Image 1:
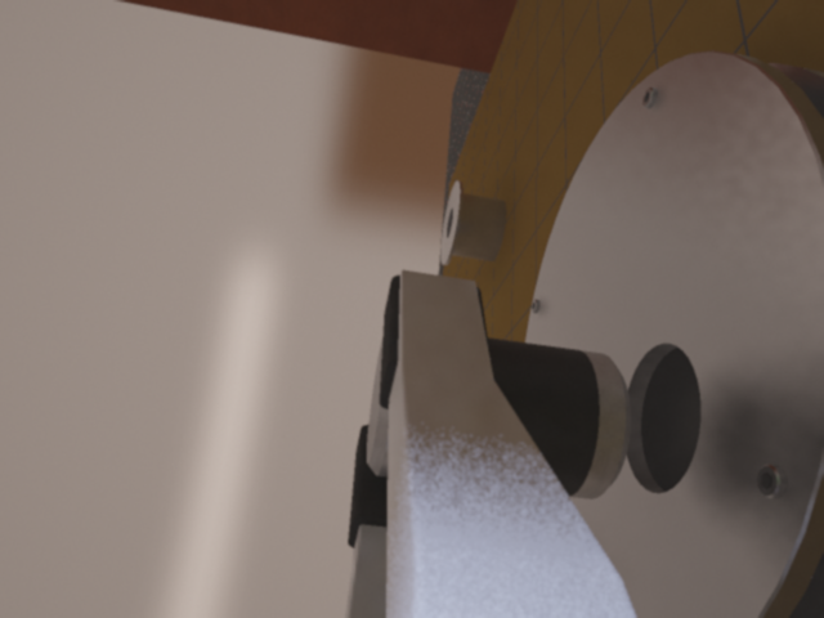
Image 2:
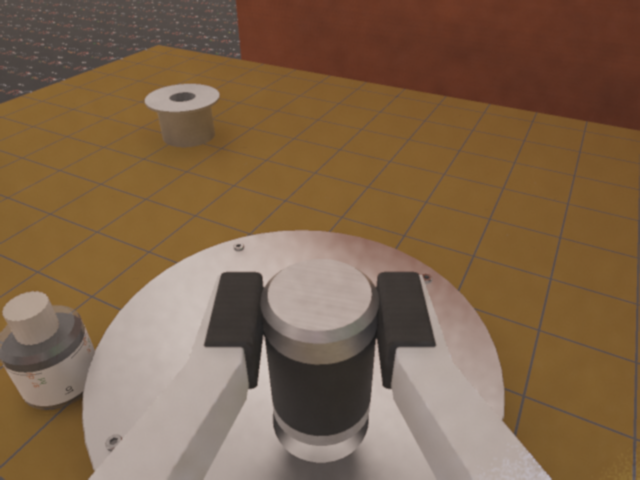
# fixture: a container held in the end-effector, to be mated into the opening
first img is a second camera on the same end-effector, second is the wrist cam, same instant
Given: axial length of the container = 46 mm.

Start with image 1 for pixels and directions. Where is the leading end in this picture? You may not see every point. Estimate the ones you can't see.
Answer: (602, 425)

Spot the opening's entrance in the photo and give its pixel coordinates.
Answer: (657, 416)

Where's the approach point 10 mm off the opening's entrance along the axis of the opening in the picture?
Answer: (613, 410)

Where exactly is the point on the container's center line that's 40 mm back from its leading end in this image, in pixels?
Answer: (408, 401)

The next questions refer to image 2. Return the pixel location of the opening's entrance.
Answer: (320, 415)

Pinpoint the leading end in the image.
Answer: (321, 404)

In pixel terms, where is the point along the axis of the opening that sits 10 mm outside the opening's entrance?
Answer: (320, 397)

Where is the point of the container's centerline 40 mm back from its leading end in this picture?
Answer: (319, 310)

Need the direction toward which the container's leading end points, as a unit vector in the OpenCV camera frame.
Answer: [0.01, 0.79, 0.61]

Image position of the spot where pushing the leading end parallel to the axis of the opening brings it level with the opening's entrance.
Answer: (321, 430)

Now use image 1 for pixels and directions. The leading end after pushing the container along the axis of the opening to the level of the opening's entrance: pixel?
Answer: (666, 434)

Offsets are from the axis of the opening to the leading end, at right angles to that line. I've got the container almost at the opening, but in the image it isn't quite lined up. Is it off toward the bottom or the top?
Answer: bottom

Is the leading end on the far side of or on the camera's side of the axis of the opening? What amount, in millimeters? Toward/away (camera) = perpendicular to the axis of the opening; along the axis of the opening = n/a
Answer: camera's side, 3.8 mm

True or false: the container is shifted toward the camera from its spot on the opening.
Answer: True

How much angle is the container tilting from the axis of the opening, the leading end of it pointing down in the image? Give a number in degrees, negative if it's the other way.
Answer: -1

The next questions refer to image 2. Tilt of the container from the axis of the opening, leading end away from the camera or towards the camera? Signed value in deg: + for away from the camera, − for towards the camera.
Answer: 0
